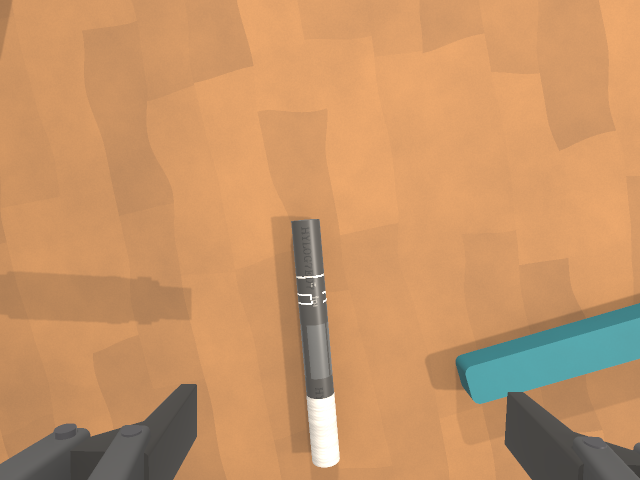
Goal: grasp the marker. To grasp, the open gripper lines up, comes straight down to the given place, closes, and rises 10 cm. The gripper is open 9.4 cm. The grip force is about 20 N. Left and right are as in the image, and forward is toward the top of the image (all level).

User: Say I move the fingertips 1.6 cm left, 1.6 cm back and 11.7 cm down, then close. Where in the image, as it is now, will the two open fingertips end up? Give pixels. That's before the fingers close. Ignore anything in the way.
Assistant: [228, 342] and [391, 346]

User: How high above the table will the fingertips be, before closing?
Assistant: 0.7 cm

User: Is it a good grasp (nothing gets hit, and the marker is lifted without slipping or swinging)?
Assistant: Yes

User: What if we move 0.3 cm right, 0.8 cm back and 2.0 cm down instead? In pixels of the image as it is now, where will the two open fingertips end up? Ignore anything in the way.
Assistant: [222, 405] and [489, 412]

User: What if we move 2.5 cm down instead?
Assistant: [217, 378] and [476, 384]

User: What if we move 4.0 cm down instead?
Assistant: [226, 363] and [463, 369]

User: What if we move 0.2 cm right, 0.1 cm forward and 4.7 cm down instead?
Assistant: [234, 355] and [462, 361]

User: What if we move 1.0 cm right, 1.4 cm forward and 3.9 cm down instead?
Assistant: [251, 330] and [491, 336]

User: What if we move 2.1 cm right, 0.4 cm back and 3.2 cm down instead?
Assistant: [277, 381] and [526, 387]

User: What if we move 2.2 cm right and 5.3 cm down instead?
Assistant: [284, 352] and [505, 358]
